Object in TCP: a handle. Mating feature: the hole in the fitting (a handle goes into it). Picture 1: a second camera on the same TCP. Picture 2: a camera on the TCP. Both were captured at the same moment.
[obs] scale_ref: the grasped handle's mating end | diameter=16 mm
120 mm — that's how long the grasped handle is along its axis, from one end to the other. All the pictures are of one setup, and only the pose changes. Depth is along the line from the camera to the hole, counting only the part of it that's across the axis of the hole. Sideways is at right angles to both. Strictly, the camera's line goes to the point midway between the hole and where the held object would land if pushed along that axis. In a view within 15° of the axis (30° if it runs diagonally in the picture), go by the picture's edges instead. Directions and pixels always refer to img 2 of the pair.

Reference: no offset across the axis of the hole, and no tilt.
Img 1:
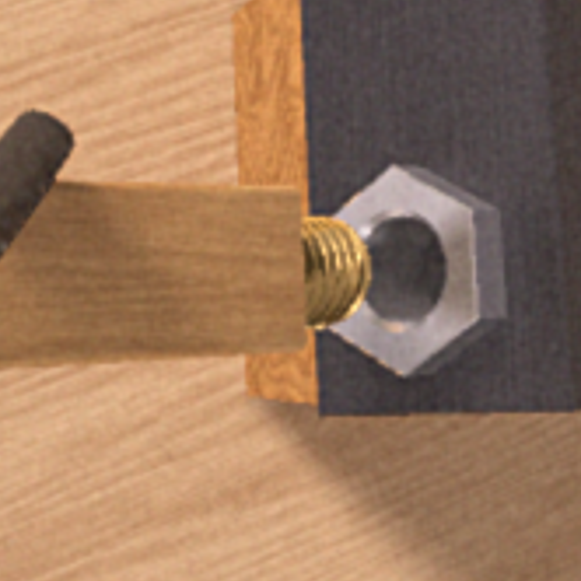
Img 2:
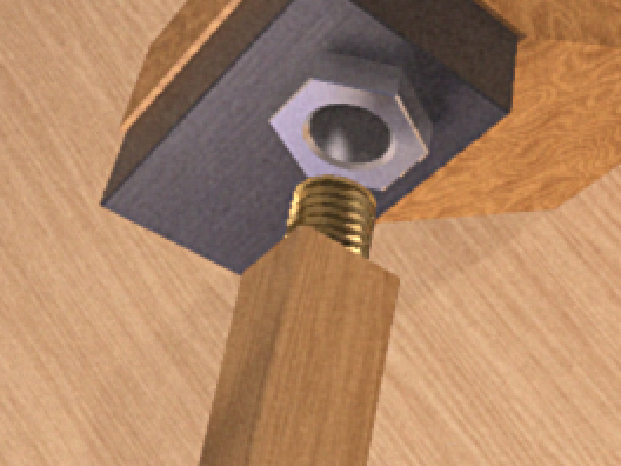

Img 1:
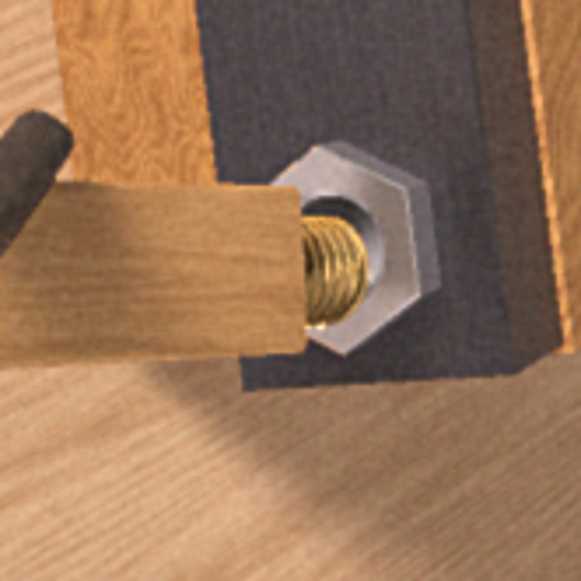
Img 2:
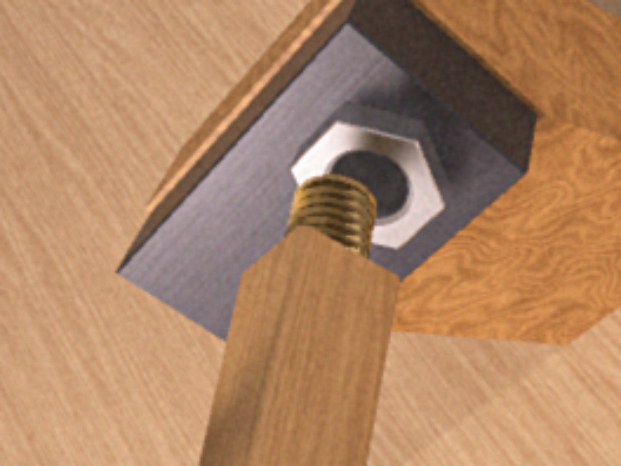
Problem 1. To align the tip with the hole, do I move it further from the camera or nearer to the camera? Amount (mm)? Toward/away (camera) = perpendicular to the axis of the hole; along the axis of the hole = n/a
Further, 3.8 mm

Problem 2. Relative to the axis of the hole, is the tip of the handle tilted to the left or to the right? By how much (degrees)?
Left, 7°
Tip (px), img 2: [336, 200]
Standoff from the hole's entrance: 12.7 mm

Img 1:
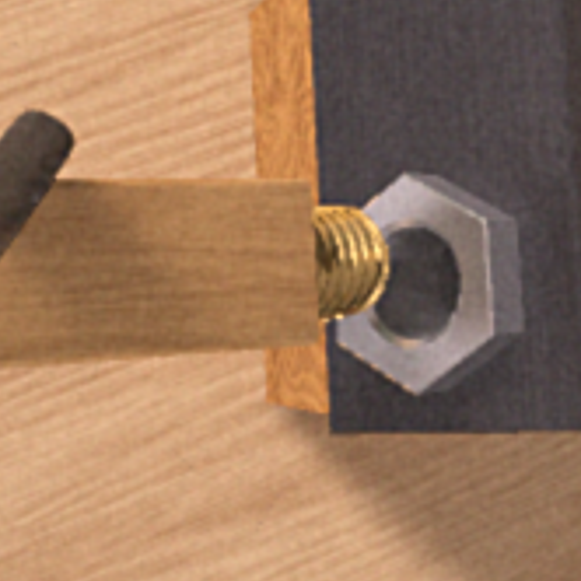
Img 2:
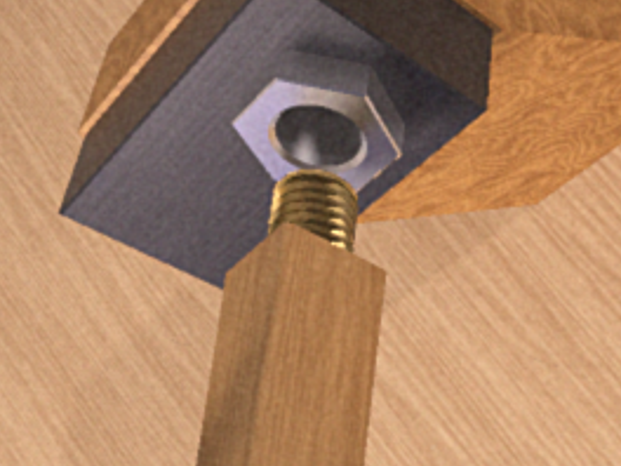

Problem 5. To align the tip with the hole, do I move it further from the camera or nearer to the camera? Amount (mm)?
Nearer, 4.7 mm

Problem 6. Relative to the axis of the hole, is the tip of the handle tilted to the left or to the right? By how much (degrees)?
Left, 2°
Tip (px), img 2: [317, 194]
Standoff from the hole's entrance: 9.5 mm

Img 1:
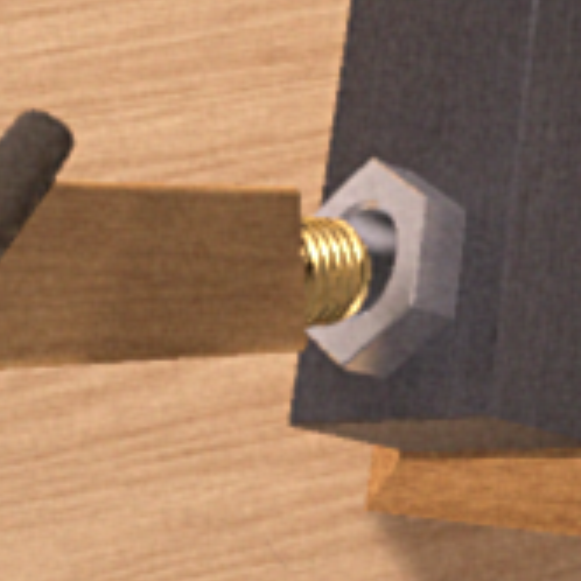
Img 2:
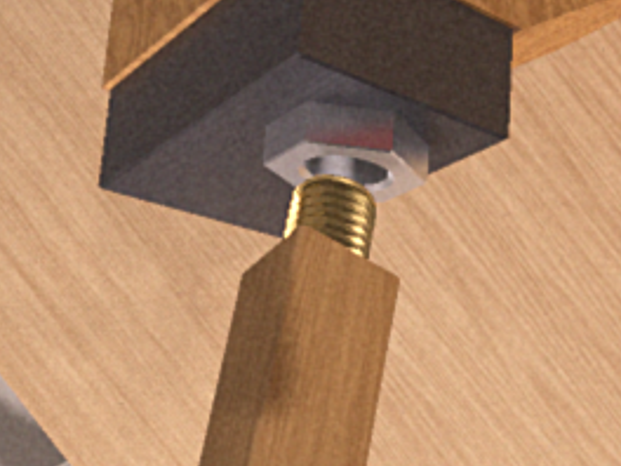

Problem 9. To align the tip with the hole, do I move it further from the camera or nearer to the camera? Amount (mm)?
Further, 5.4 mm

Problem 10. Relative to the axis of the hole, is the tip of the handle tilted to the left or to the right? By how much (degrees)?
Right, 5°
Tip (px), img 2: [336, 200]
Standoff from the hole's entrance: 7.8 mm
